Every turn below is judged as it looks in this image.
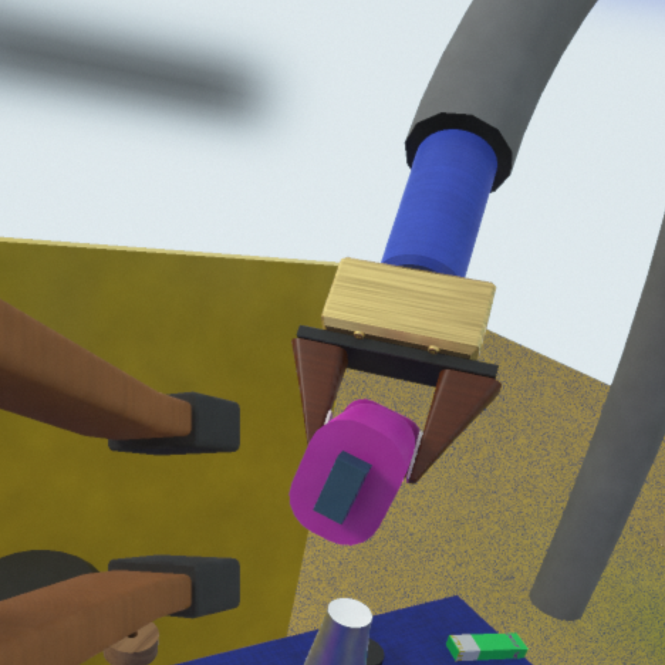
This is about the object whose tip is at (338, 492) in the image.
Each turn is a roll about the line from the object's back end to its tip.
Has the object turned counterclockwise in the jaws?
no
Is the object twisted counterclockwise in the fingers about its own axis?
no
